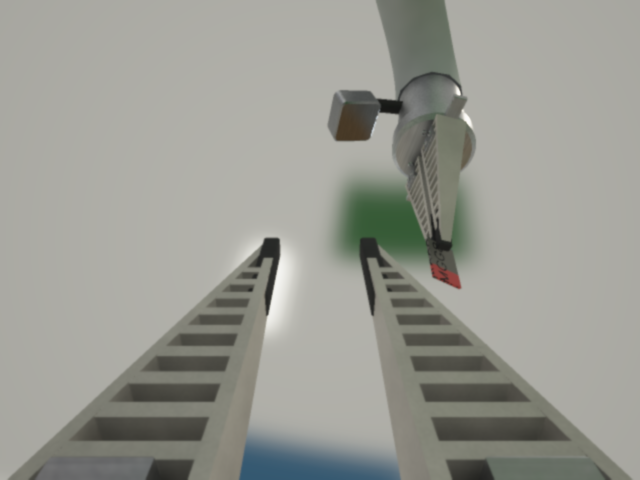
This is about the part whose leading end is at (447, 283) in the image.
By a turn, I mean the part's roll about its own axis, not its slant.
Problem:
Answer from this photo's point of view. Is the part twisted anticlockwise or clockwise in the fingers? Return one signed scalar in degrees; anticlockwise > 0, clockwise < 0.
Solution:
-22
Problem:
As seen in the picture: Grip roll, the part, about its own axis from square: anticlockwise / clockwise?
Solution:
clockwise
